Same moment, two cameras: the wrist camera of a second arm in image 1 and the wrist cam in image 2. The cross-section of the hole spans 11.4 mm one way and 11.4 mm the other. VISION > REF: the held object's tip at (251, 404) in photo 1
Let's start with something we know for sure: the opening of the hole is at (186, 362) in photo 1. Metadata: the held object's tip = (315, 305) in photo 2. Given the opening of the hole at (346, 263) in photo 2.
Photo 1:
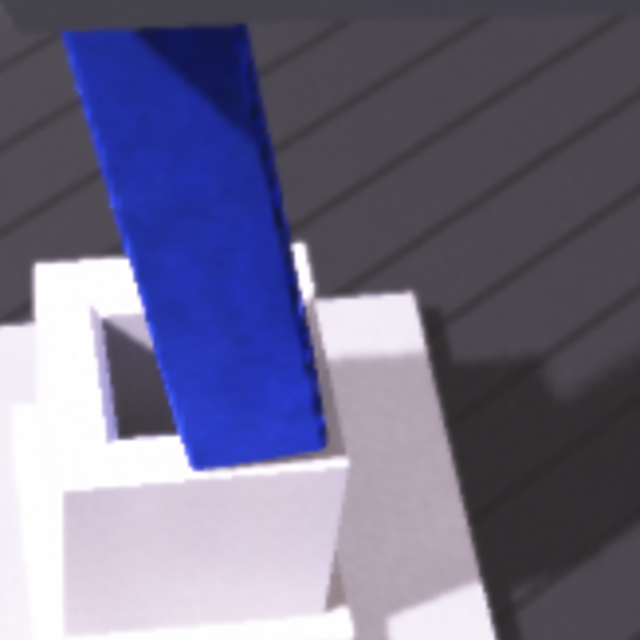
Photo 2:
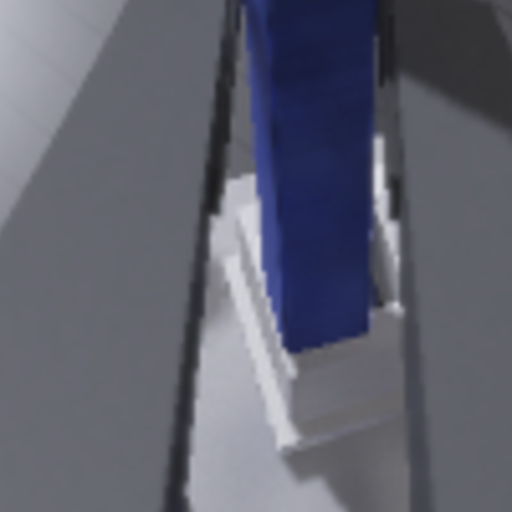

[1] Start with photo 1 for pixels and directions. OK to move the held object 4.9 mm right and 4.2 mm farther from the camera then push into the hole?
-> No. That move goes the wrong way. Tilt the held object's back end 12° right, pivoting on its tip. Turn it 2° counterclockwise, as seen from its back end. Move the held object 4.9 mm left and 4.2 mm farther from the camera. Then guide it straight in.
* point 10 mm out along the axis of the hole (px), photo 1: (192, 277)
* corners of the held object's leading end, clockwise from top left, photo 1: (175, 361), (311, 337), (329, 448), (188, 472)
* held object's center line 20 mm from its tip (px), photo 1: (206, 224)
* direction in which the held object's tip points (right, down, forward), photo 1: [0.22, 0.59, 0.78]
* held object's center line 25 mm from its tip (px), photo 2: (312, 178)
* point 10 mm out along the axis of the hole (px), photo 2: (349, 232)
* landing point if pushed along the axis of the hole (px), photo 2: (315, 309)
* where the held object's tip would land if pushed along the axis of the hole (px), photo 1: (250, 414)
